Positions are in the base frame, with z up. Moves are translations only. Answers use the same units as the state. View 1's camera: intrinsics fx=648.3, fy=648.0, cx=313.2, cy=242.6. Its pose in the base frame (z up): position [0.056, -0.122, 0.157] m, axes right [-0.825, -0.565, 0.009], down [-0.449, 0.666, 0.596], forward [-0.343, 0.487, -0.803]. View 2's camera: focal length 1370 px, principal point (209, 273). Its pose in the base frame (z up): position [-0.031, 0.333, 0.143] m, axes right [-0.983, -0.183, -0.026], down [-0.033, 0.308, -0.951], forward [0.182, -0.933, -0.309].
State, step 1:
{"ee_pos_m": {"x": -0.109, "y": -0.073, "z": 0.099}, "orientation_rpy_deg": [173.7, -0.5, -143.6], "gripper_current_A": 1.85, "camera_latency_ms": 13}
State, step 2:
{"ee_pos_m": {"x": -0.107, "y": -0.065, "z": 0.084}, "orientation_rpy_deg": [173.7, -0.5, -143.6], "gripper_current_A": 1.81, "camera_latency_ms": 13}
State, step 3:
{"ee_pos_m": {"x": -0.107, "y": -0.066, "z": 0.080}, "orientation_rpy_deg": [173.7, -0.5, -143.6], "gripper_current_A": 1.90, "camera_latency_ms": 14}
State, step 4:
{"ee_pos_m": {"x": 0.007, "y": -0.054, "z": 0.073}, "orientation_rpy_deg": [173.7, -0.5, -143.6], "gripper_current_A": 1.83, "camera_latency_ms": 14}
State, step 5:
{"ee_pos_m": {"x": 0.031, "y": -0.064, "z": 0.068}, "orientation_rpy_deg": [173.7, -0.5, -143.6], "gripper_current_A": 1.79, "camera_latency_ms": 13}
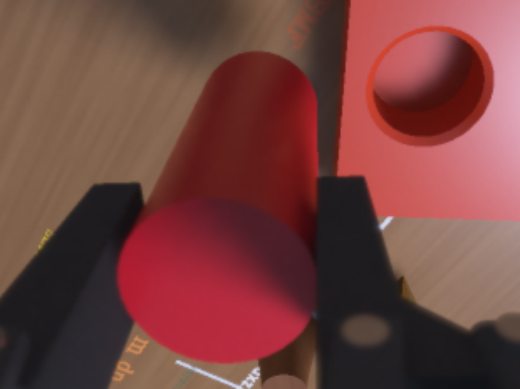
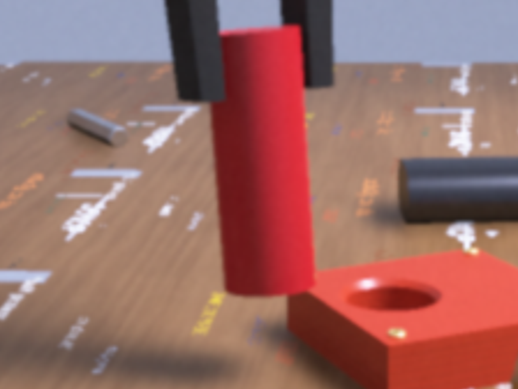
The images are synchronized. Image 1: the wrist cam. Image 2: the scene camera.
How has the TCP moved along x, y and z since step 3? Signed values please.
{"x": 0.138, "y": 0.002, "z": -0.012}
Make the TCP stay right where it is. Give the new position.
{"x": 0.031, "y": -0.064, "z": 0.068}
